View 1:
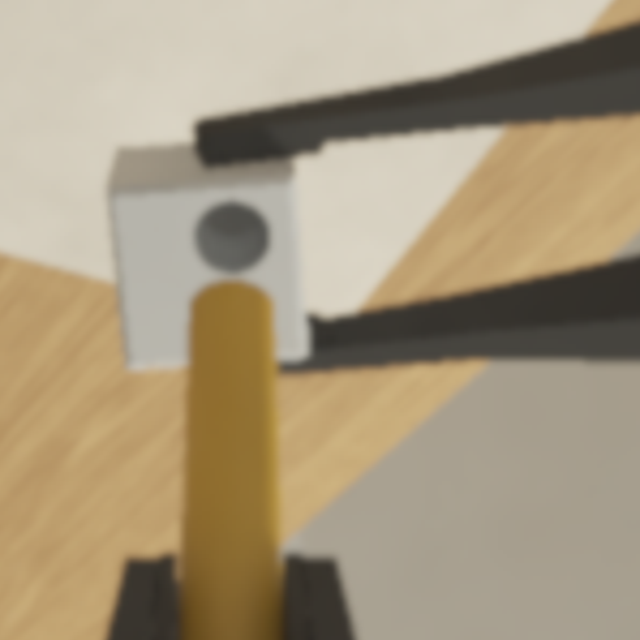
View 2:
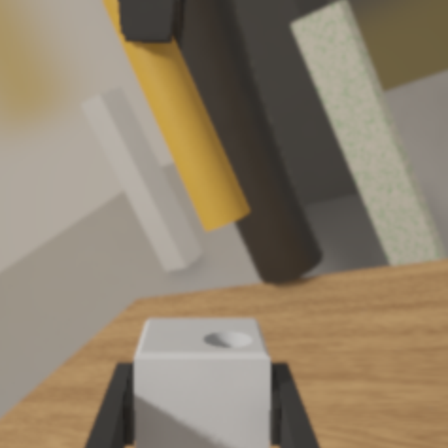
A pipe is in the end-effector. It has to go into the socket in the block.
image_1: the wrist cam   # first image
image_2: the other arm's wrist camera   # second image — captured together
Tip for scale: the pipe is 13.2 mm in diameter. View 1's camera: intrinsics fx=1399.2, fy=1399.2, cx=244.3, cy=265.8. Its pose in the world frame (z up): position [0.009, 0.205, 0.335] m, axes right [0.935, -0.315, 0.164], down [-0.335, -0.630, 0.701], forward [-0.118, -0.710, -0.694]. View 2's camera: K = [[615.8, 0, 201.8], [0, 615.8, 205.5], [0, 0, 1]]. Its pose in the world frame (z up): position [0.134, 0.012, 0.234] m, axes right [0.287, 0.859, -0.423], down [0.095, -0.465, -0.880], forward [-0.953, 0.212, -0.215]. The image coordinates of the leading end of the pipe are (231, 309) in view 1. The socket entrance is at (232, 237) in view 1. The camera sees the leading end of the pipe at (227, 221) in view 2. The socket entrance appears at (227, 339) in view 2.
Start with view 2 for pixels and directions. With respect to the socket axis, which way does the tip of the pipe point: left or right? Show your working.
Tip at (227, 221)
30 mm back along its center line: (181, 117)
If it were straight, that would be at (228, 107)
The difference has a component of 46.6 px left
At about 3.8 px/mm, that's 46.6 / 3.8 = 12.3 mm
Its back end leans asin(12.3 / 30) = 24° that way, so its tip points right
So: Right
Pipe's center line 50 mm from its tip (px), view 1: (231, 597)
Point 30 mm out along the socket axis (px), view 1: (232, 303)
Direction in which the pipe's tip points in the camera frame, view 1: [0.00, -0.70, 0.71]
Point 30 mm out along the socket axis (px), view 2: (228, 229)
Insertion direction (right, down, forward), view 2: [0.00, 1.00, 0.10]
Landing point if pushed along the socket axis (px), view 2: (227, 339)
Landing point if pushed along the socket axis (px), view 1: (231, 238)
